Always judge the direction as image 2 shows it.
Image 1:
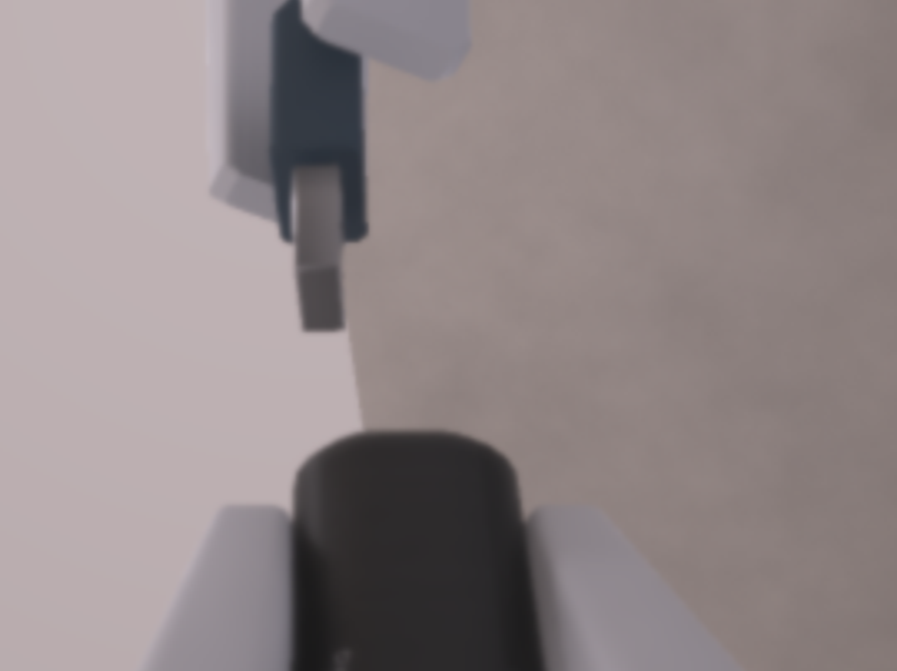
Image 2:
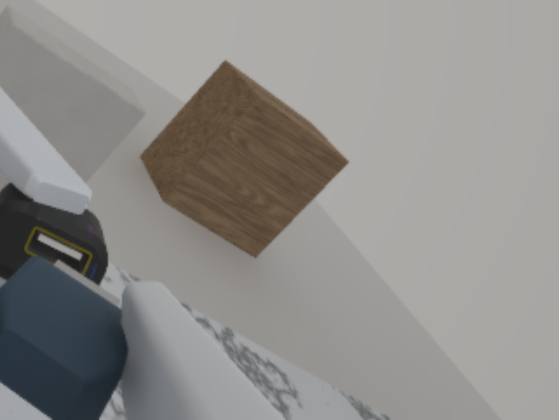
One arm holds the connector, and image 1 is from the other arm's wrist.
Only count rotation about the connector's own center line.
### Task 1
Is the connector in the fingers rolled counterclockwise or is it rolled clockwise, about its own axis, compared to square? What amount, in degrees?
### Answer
29.0° clockwise
